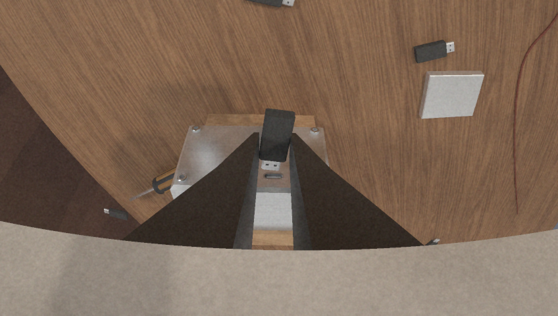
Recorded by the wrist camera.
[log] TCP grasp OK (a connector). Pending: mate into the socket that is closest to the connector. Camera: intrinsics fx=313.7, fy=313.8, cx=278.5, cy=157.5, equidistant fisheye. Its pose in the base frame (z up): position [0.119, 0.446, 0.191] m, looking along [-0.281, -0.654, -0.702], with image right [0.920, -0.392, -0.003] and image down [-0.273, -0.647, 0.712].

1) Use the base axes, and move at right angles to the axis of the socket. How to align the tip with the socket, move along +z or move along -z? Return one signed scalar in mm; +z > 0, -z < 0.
-1.5
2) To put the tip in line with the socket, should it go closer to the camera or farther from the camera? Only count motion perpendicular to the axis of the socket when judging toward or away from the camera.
Farther
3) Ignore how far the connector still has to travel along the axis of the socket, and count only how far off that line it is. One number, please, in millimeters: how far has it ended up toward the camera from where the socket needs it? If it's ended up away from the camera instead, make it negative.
+1.5 mm
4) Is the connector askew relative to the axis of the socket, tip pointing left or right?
Left
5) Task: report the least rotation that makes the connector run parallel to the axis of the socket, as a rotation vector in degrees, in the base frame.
[3, -1, 7]
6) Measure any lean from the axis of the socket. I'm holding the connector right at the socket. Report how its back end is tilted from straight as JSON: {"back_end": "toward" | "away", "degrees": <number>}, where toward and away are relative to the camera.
{"back_end": "away", "degrees": 3.1}
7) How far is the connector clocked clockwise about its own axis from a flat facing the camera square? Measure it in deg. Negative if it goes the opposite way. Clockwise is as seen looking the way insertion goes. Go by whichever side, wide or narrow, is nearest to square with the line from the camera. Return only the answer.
-6.1
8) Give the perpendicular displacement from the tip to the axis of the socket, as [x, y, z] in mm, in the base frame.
[1.4, -0.6, -1.5]
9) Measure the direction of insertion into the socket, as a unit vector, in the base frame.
[-0.41, -0.91, 0.00]
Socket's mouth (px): [273, 176]
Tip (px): [270, 168]
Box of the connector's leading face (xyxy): [261, 165, 279, 171]
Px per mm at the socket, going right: 2.1
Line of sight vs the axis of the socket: 41.3°
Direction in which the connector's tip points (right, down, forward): [-0.15, 0.73, 0.67]
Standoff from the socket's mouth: 6.8 mm
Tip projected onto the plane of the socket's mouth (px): [270, 178]
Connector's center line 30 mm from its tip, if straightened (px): [270, 116]
